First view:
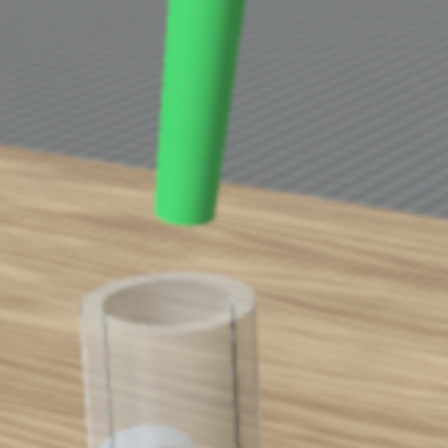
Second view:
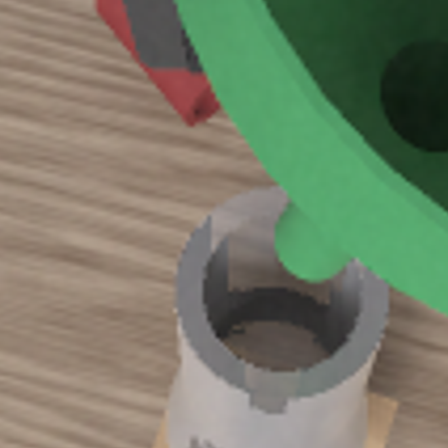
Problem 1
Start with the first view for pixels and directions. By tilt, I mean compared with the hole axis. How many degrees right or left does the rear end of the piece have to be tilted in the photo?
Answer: 8° left.
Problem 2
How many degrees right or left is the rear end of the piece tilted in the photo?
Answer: 8° right.
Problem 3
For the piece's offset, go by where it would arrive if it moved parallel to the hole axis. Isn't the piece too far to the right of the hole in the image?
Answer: Yes
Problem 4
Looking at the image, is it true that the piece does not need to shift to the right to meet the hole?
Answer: Yes
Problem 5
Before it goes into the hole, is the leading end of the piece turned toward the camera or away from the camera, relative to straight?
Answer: away
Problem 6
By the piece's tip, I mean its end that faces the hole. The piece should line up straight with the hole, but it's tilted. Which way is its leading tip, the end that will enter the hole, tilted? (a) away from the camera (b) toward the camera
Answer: a
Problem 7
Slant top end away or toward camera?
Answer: away
